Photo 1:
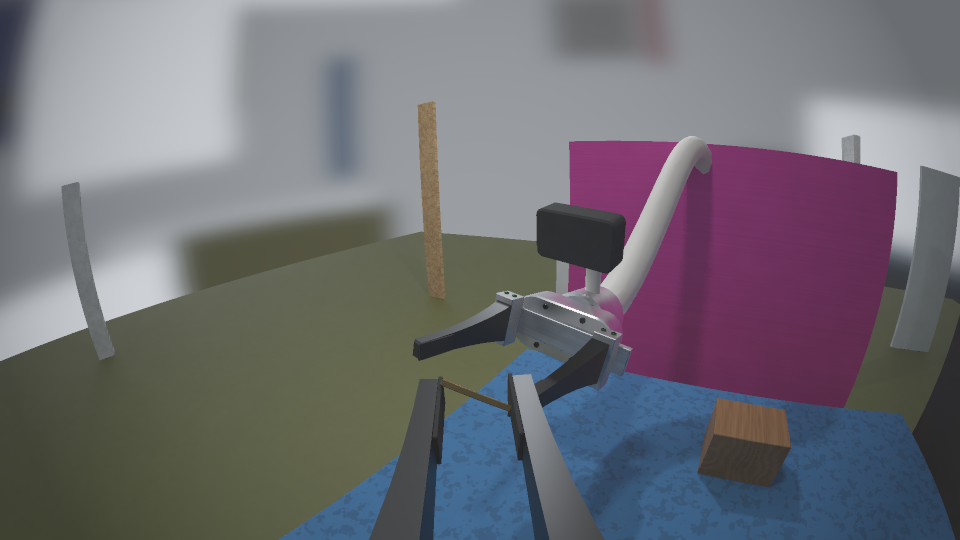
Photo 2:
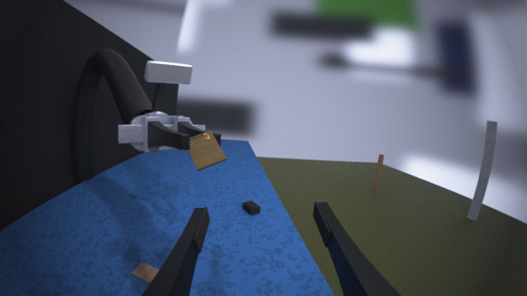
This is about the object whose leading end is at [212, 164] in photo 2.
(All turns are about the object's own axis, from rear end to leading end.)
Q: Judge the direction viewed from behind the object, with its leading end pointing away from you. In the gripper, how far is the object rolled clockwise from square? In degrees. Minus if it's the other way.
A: 24
